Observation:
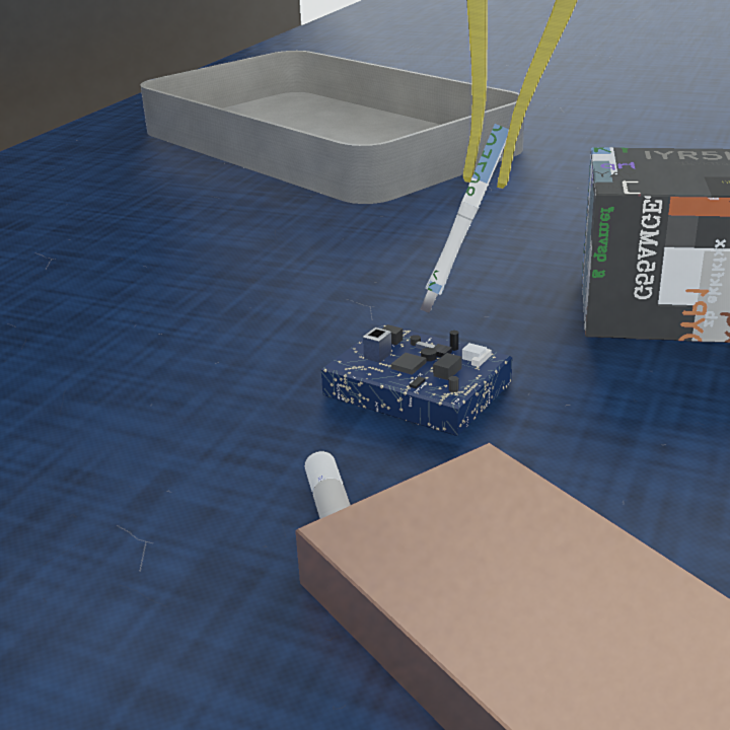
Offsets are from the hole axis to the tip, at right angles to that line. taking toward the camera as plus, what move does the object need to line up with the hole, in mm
+16.2 mm
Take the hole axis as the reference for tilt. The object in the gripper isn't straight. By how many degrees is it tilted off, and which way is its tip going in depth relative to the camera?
15°, tip toward the camera
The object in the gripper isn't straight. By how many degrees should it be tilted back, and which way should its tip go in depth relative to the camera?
15°, tip away from the camera
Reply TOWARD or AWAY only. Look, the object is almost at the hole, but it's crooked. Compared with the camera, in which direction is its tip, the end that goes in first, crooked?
TOWARD
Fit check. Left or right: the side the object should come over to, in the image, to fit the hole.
Left
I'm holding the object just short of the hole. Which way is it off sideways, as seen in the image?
Right.
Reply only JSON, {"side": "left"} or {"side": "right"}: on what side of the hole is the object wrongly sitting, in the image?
{"side": "right"}
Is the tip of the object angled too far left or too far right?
Too far left
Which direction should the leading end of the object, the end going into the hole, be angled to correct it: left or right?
right
